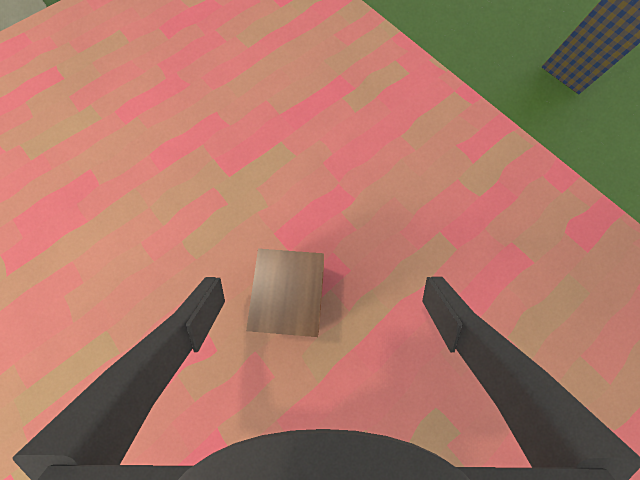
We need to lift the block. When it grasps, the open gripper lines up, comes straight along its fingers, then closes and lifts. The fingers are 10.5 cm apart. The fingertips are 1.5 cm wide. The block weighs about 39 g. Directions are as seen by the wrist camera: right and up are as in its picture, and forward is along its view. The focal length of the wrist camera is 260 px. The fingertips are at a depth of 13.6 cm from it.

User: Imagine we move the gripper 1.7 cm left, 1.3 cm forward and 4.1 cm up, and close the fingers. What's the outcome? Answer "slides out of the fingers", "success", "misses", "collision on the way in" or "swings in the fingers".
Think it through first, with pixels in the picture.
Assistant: Open fingertips: (202, 214) and (385, 213)
Their height above the table: 3.7 cm
Way in: clear.
Between the pads: nothing. They close 0.4 cm to the side of it.
Answer: misses

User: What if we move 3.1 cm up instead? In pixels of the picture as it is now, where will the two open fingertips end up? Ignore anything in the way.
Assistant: (223, 231) and (424, 230)

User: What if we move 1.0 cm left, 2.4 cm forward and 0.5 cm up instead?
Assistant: (221, 274) and (391, 274)

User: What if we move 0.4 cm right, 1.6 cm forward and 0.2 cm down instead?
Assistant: (241, 288) and (420, 288)

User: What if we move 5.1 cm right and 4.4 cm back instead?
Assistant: (320, 313) and (619, 312)

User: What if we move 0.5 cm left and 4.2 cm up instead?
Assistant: (214, 208) and (415, 207)

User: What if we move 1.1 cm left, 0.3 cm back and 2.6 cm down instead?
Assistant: (200, 340) and (405, 340)

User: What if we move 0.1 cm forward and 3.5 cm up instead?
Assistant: (223, 222) and (423, 221)
